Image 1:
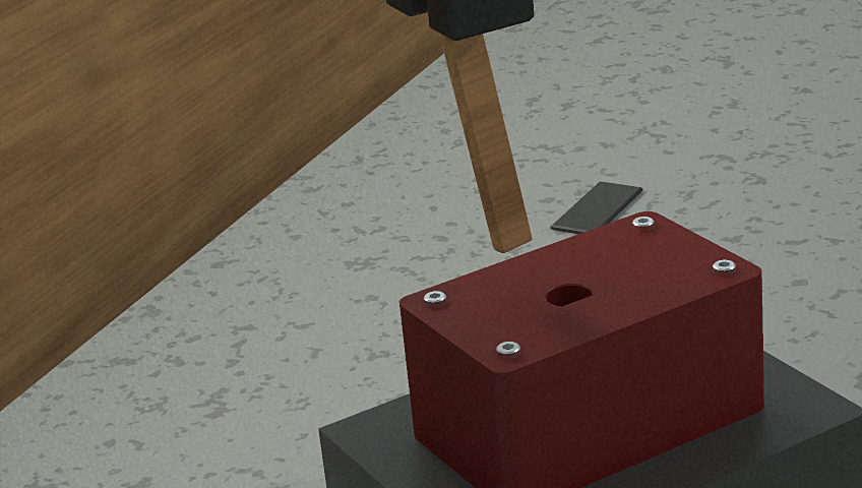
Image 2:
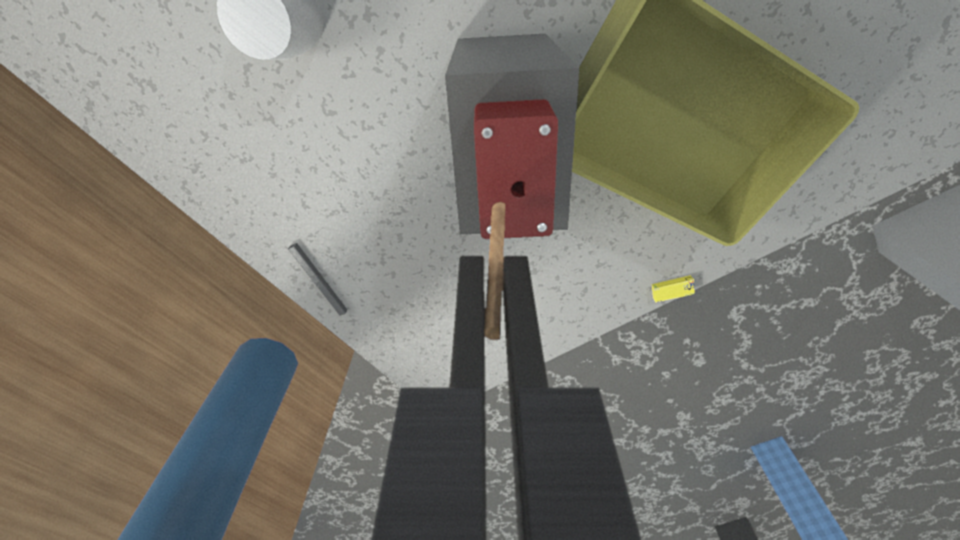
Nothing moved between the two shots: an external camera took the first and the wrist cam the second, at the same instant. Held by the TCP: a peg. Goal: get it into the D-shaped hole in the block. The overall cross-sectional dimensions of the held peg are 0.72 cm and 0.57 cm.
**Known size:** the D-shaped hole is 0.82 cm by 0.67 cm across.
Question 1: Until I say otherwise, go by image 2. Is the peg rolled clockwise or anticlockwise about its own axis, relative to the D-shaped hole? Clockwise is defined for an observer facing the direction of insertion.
clockwise
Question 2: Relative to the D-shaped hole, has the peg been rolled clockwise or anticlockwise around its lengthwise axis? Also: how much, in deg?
3.0 deg clockwise
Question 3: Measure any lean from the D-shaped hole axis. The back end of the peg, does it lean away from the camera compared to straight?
Yes
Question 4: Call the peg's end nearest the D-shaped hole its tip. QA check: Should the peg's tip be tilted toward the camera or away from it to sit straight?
The tip should be tilted 7.0° away from the camera.
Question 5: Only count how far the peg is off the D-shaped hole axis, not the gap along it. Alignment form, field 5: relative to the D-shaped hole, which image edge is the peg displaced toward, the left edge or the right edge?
Left edge
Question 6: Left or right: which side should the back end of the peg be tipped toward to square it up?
Right
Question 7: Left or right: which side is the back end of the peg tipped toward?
Left
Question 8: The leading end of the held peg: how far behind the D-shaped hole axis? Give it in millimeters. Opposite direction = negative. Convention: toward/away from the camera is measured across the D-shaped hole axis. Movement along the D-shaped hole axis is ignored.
4.3
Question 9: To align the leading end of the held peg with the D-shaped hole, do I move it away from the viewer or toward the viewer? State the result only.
toward
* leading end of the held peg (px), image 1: [512, 243]
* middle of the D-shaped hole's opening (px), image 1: [569, 294]
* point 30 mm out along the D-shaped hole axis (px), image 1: [558, 139]
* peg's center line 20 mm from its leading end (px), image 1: [488, 143]
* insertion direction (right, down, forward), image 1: [0.09, 0.90, 0.44]
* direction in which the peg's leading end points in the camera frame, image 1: [0.23, 0.87, 0.44]
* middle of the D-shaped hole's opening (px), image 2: [519, 189]
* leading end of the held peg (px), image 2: [500, 209]
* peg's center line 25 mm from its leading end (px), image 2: [498, 243]
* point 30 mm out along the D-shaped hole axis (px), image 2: [524, 220]
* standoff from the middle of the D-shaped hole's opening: 8.4 mm
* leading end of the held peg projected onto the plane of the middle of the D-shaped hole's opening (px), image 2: [499, 201]
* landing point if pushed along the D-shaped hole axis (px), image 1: [516, 285]
